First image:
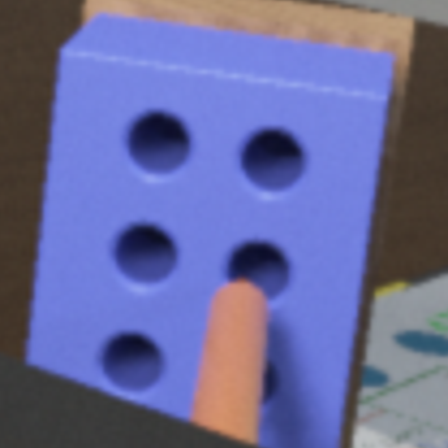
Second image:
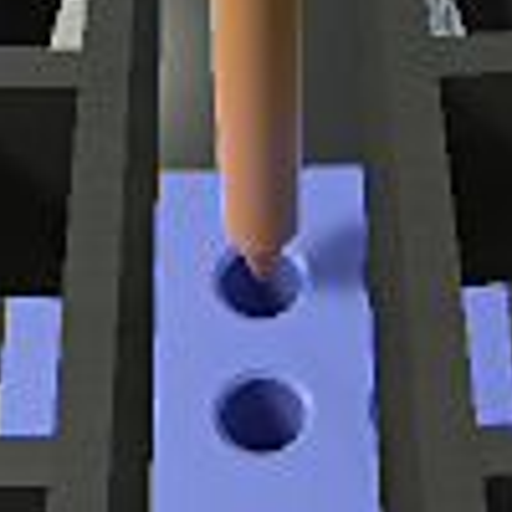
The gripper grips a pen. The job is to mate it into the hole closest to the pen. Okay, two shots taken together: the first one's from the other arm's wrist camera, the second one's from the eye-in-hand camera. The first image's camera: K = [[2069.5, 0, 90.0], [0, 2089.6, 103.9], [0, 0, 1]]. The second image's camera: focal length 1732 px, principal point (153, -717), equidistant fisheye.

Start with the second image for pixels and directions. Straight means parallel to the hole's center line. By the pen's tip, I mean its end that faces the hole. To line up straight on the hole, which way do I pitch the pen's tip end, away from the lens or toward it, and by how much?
Away from the lens, 3°

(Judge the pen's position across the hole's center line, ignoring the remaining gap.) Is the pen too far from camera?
No

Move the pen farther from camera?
Yes

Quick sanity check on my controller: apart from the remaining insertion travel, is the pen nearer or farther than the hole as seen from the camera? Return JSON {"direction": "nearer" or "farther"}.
{"direction": "nearer"}
